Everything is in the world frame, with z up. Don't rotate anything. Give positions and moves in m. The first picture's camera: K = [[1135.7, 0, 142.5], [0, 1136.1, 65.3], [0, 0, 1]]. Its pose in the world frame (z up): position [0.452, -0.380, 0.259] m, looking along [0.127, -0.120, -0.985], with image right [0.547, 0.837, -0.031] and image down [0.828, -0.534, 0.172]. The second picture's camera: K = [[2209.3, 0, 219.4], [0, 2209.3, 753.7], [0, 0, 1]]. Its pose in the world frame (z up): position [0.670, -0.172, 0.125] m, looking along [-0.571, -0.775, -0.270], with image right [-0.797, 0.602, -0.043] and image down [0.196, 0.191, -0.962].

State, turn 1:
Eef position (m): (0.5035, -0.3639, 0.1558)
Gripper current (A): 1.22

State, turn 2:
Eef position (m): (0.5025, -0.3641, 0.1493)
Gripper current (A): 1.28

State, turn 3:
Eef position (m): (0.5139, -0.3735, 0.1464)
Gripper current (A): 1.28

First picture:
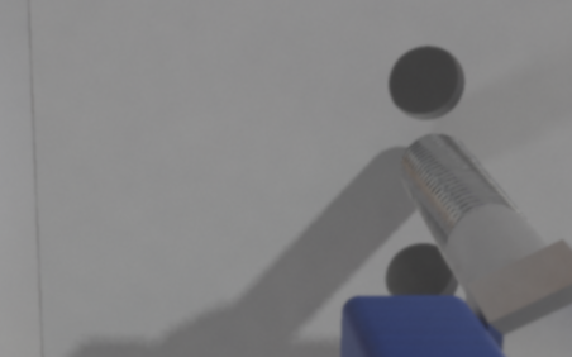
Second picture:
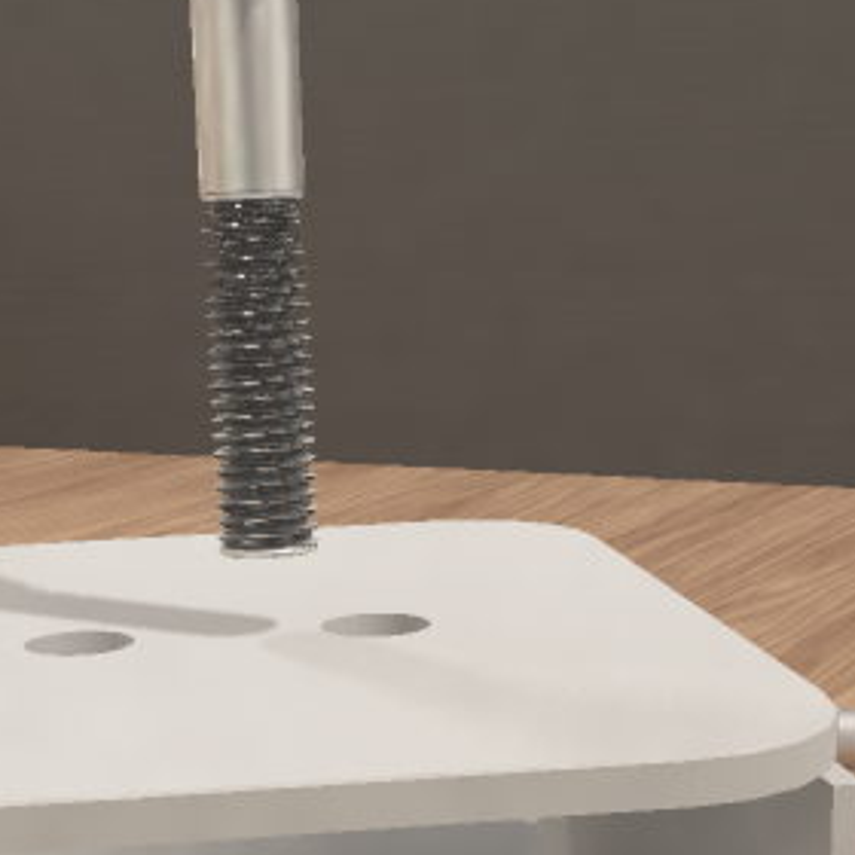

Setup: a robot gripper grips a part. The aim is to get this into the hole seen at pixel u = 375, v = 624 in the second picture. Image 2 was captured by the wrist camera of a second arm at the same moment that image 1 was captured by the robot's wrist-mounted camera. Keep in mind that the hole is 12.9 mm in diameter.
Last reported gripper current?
1.28 A

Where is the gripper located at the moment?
(0.5139, -0.3735, 0.1464)
